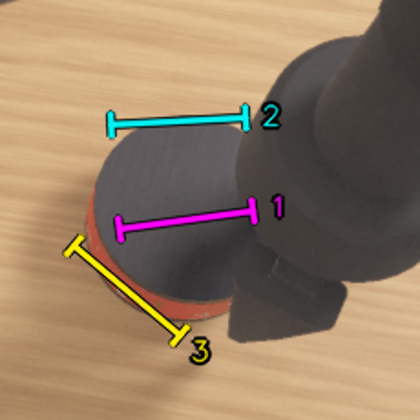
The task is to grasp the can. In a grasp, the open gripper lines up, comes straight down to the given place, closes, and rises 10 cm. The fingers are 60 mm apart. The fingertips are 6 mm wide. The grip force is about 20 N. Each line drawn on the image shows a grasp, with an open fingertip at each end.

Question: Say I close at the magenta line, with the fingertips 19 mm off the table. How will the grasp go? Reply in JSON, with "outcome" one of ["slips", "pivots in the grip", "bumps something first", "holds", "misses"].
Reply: {"outcome": "bumps something first"}
